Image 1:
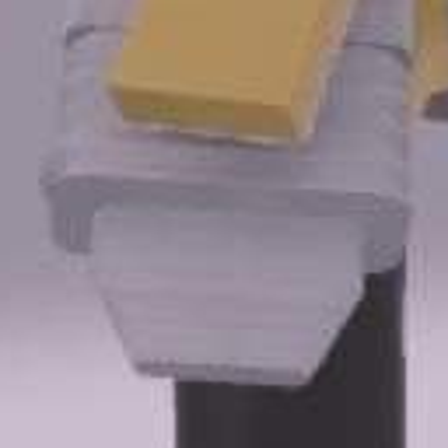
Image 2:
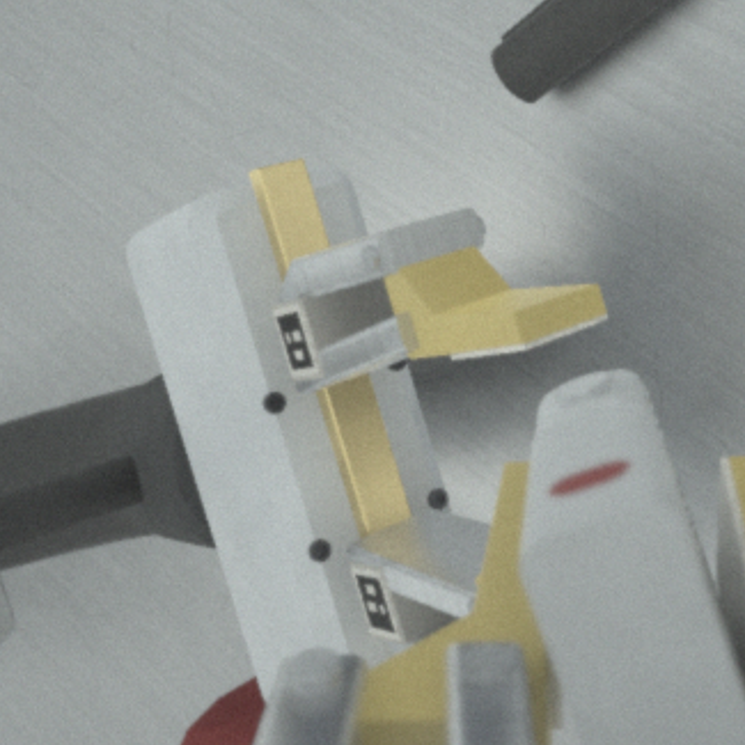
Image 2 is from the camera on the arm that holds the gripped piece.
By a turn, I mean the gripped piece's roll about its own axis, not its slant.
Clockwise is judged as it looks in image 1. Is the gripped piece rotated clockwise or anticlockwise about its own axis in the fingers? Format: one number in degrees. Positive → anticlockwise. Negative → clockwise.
-18
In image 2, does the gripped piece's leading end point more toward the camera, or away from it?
away
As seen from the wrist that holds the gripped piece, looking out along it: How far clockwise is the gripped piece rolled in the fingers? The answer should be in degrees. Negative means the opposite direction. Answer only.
-18
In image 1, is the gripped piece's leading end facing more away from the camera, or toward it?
toward
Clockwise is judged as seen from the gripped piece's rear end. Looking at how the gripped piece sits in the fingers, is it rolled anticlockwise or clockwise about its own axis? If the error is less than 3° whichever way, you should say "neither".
anticlockwise
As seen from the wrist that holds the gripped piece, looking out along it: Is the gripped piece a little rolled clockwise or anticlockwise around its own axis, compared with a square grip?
anticlockwise
